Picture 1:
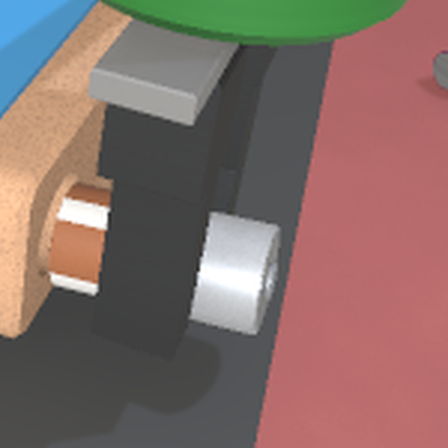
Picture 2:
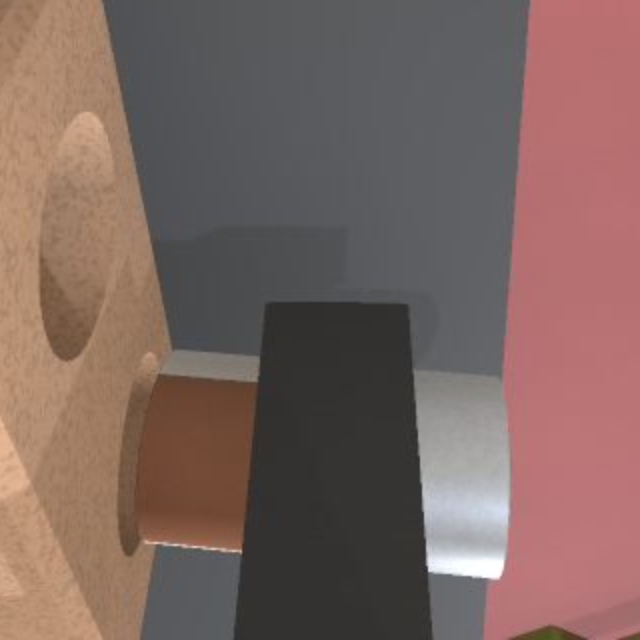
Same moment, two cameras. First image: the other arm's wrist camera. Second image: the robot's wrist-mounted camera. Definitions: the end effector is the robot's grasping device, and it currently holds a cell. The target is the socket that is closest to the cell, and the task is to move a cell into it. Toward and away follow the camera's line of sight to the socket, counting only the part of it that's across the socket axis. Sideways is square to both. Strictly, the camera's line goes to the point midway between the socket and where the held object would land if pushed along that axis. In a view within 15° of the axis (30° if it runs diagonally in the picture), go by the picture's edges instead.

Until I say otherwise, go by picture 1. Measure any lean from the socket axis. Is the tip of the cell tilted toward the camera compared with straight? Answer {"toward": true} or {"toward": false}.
{"toward": false}

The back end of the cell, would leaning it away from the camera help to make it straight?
Yes

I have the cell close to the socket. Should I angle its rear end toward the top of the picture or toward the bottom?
Bottom

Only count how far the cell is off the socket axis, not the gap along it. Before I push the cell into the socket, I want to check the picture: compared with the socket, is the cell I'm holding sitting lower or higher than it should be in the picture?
lower
